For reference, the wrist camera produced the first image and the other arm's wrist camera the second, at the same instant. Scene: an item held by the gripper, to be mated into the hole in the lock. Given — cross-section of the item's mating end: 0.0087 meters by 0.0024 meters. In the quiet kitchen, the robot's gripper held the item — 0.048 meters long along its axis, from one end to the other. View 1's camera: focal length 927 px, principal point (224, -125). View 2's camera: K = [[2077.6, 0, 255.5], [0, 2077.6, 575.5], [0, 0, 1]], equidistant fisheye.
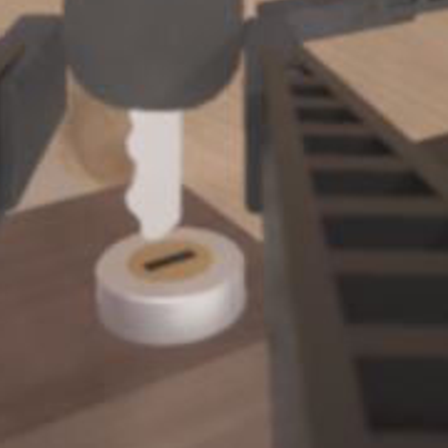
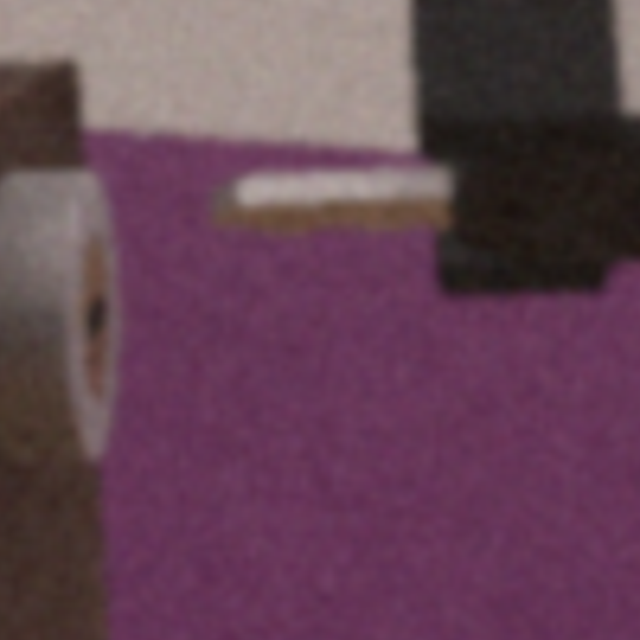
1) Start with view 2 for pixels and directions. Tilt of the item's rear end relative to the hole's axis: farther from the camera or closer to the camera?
closer

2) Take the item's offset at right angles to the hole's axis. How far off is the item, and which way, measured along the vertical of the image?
9.1 mm toward the top

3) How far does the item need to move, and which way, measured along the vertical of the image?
9.1 mm toward the bottom

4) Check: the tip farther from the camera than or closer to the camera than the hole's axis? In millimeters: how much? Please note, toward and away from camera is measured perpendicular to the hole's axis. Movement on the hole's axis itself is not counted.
farther, 4.9 mm

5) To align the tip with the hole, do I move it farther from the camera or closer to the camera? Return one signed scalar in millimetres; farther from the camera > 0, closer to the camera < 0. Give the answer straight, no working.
-4.9

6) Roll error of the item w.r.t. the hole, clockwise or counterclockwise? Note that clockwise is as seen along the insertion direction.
clockwise

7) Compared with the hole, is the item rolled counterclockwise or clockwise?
clockwise

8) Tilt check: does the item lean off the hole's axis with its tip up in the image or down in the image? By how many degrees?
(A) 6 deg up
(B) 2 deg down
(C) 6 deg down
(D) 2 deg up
B
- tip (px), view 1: (151, 234)
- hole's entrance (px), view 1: (169, 260)
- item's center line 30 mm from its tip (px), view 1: (153, 48)
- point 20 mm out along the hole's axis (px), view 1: (164, 145)
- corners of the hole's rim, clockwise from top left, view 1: (140, 264), (190, 249), (198, 256), (148, 272)
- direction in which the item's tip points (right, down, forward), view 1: [-0.02, 0.99, 0.10]
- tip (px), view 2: (212, 210)
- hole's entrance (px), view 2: (95, 317)
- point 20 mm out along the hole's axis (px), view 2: (330, 315)
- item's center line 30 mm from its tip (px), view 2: (558, 195)
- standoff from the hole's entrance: 9.6 mm
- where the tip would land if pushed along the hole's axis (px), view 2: (103, 212)
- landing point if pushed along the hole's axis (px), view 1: (154, 292)

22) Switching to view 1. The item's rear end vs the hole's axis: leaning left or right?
right

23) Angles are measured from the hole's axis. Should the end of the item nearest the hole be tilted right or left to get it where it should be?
right
